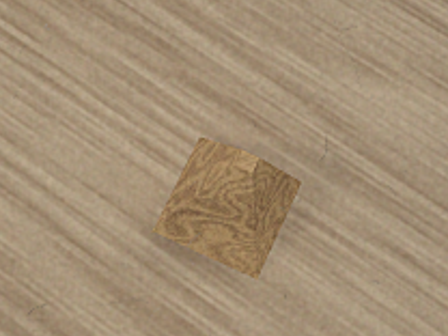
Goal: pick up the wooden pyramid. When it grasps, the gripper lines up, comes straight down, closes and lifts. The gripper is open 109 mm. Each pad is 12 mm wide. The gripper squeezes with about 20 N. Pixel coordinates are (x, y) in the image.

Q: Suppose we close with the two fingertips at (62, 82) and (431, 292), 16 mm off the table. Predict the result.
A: It's held firmly, and lifts cleanly.
